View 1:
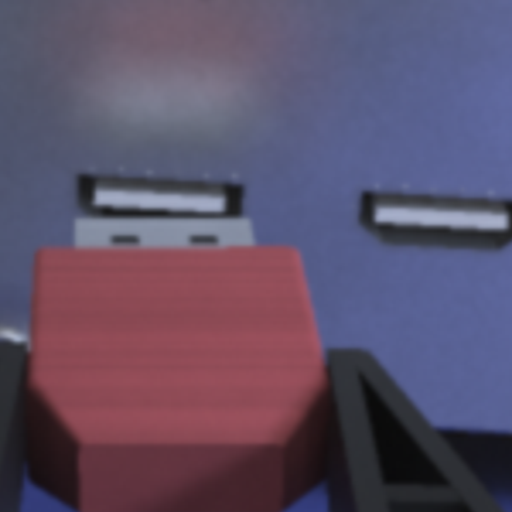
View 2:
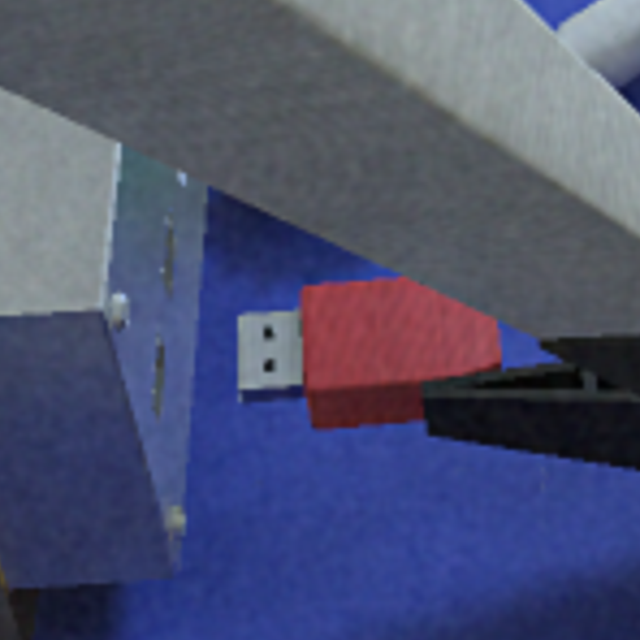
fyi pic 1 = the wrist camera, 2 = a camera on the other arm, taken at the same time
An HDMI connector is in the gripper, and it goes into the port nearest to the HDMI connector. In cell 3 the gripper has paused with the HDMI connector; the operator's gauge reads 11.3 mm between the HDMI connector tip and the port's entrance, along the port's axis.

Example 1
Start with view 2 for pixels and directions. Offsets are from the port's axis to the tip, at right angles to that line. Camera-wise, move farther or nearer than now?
Farther
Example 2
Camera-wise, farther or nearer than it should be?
Nearer
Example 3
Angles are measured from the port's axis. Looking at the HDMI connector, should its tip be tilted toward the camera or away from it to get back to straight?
away
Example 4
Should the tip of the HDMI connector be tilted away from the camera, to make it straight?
Yes
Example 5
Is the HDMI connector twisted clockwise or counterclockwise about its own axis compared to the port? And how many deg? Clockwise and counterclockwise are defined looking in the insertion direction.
Counterclockwise, 3 deg
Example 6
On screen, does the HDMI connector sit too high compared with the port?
Yes
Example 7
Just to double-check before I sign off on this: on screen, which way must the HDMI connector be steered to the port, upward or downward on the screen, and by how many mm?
Downward, 1.3 mm
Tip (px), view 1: (161, 242)
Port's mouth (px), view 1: (159, 204)
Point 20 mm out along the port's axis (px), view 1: (155, 305)
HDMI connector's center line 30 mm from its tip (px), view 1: (177, 436)
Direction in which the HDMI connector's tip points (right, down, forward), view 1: [0.00, -0.35, 0.94]
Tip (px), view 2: (239, 363)
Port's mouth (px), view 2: (159, 378)
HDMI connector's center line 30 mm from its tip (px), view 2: (459, 344)
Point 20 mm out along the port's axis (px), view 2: (304, 369)
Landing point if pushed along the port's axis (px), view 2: (157, 369)
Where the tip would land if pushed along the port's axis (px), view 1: (163, 189)
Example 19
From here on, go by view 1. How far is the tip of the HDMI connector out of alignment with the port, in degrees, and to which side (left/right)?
3 degrees, left
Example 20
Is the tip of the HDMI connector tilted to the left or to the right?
The tip is tilted to the left.
